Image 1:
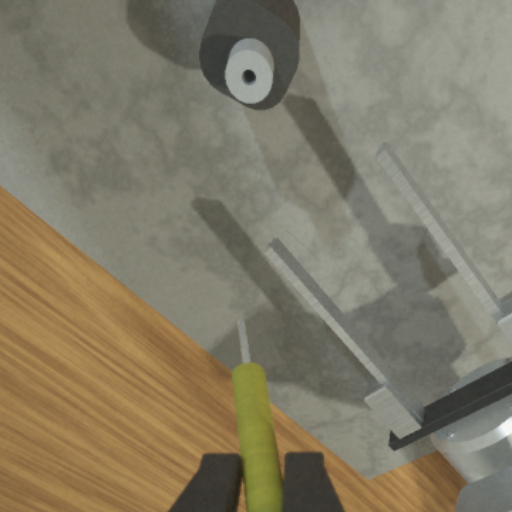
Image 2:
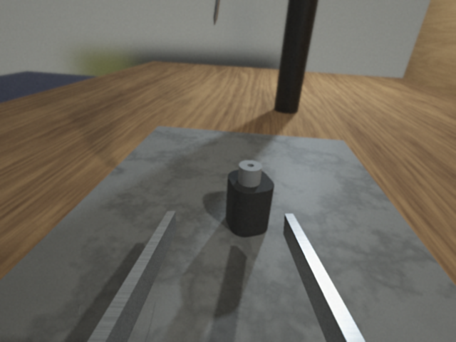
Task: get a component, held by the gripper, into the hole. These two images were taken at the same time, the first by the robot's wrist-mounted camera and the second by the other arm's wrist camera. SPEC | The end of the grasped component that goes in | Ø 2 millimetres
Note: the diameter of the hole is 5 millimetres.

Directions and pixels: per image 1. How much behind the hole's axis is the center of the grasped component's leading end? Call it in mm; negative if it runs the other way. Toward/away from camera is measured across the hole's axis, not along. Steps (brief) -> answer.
Image 1: leading end at (240, 316), hole at (248, 77)
Image 2: leading end at (214, 25), hole at (250, 165)
Let g be the gap along the axis, d the offset away from image 1's camera, and s the offset to the right in image 1
s ≈ 7.9 mm
In image 1 it looks 59.8 mm out along the axis: 0.3 g + 0.95 d - 0.05 s = 59.8
In image 2 it looks 61.9 mm out along the axis: 0.89 g - 0.3 d - 0.35 s = 61.9
Solving: g = 85.0 mm, d = 36.5 mm
=> 36.5

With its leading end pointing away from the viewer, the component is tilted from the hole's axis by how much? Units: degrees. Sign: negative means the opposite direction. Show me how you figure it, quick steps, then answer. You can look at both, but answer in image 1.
If it were straight, the component would be seen about 39° from end-on
It's seen about 36° from end-on
Its back end leans 39 - 36 = 3° toward the viewer, so its leading end points away from the viewer
=> 3

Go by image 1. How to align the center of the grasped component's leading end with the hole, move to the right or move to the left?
Left

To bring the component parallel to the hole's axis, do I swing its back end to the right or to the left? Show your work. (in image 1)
Leading end at (240, 316)
50 mm back along its center line: (257, 440)
If it were straight, that would be at (225, 447)
The difference has a component of 30.7 px to the right
At about 4.18 px/mm, that's 30.7 / 4.18 = 7.3 mm
Its back end leans asin(7.3 / 50) = 8° that way, so its leading end points to the left
=> Left
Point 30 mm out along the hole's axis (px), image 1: (242, 110)
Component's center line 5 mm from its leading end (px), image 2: (216, 13)
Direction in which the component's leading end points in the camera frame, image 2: [-0.18, 0.81, 0.55]
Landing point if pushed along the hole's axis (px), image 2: (211, 183)
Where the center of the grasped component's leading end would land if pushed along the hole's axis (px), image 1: (255, 183)
